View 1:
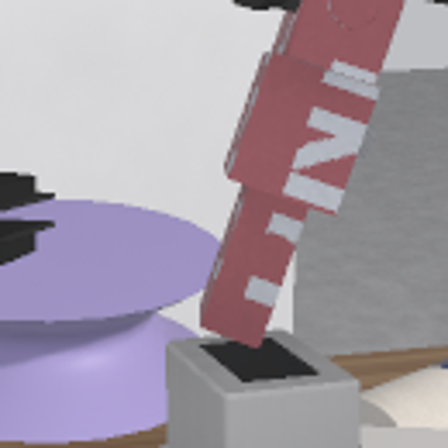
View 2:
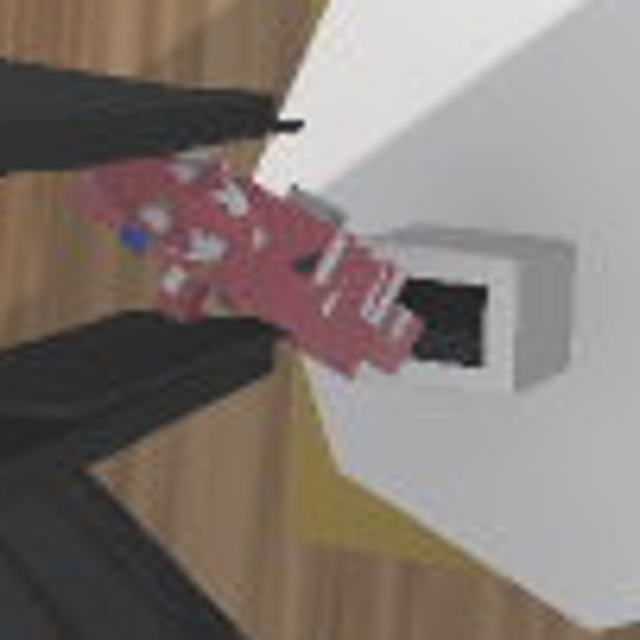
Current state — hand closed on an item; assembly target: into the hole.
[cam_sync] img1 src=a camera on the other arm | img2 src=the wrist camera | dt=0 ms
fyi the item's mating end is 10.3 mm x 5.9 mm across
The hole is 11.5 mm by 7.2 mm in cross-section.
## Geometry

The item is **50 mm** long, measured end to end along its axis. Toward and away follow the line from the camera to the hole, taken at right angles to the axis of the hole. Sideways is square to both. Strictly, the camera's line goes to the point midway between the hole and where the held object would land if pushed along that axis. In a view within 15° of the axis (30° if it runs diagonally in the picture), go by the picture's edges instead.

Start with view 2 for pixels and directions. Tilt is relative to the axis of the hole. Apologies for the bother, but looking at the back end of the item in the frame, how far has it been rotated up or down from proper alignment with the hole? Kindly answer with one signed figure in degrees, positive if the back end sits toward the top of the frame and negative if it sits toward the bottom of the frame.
+19°
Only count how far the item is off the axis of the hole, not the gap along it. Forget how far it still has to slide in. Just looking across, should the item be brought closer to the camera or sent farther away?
closer
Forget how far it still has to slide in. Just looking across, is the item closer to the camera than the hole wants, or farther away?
farther away
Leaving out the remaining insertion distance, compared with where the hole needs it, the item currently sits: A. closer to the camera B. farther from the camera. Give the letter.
B
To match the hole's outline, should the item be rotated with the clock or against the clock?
against
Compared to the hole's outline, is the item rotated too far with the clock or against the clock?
with
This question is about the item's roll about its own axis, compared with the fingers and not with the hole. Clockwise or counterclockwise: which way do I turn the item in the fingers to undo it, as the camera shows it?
counterclockwise
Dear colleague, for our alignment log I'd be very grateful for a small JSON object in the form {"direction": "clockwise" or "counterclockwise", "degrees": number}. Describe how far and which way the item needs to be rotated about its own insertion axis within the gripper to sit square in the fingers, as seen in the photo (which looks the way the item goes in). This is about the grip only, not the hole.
{"direction": "counterclockwise", "degrees": 23}
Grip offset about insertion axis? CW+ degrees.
+23°
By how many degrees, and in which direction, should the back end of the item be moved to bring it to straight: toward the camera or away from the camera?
10°, away from the camera
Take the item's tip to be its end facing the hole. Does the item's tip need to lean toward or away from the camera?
It needs to lean toward the camera.
